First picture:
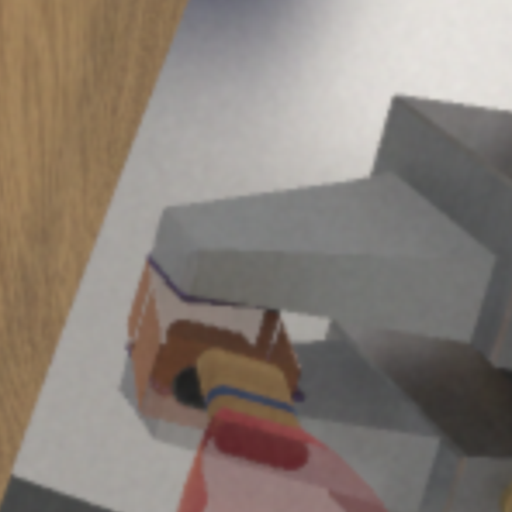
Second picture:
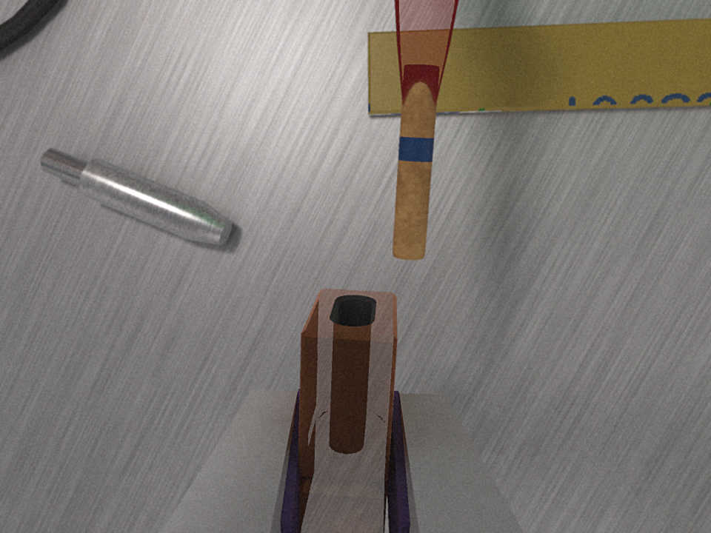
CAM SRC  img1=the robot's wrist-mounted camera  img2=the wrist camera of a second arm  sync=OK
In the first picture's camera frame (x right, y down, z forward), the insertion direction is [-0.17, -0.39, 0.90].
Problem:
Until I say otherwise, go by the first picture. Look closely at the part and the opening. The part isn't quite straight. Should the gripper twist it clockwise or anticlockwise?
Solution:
anticlockwise
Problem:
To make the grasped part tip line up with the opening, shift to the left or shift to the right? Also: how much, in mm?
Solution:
Left, 2.2 mm
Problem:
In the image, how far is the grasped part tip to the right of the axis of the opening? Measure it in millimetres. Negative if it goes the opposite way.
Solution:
+2.2
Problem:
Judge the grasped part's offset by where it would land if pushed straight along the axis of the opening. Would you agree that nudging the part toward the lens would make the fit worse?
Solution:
Yes
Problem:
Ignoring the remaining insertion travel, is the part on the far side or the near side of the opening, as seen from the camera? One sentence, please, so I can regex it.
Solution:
It is on the near side.
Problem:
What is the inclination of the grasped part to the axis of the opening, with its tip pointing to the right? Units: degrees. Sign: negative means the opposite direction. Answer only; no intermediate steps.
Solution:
-0.1
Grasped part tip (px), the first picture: (240, 370)
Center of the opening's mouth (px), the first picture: (220, 393)
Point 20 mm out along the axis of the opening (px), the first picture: (244, 490)
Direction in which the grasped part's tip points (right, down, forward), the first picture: [-0.17, -0.39, 0.90]
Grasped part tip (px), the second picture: (408, 250)
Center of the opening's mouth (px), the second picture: (354, 309)
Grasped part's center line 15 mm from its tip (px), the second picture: (421, 78)
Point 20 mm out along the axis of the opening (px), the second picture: (364, 87)
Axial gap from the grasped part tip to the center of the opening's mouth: 5.9 mm
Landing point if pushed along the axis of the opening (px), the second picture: (404, 311)
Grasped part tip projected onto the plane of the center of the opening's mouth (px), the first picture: (233, 345)
